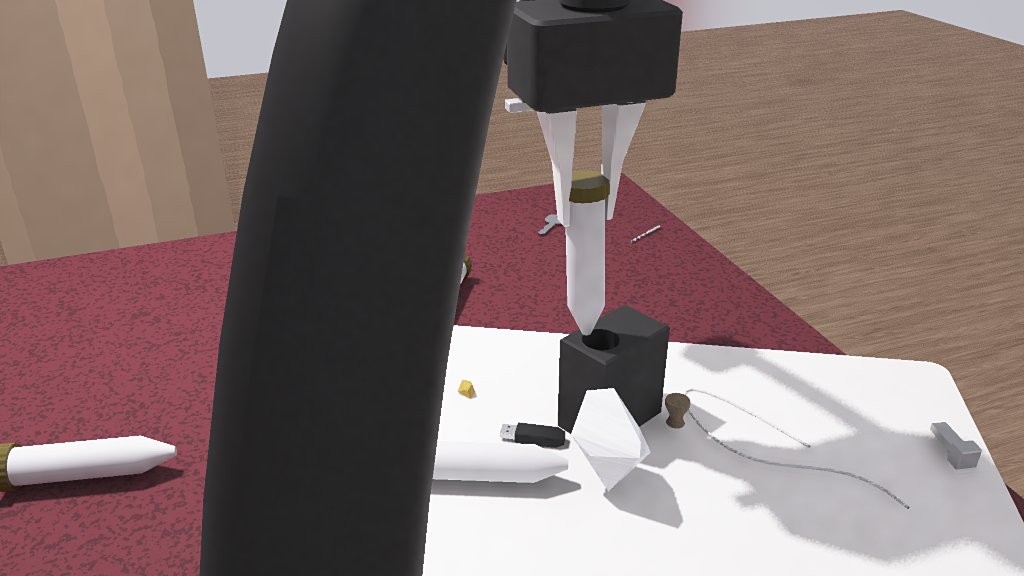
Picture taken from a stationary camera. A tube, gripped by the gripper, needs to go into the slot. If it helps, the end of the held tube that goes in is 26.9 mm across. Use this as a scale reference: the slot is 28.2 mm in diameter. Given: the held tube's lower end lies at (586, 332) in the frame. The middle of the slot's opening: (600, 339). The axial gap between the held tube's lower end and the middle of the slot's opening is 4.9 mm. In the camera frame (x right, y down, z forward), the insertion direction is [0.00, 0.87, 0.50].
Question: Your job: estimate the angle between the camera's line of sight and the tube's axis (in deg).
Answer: 59°
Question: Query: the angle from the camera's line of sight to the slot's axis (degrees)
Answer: 57°
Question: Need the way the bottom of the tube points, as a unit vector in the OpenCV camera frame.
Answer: [0.05, 0.88, 0.47]
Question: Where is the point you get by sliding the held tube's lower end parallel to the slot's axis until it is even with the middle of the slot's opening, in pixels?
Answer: (586, 338)
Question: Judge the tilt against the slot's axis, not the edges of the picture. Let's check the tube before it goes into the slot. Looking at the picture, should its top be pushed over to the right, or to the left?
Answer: Right
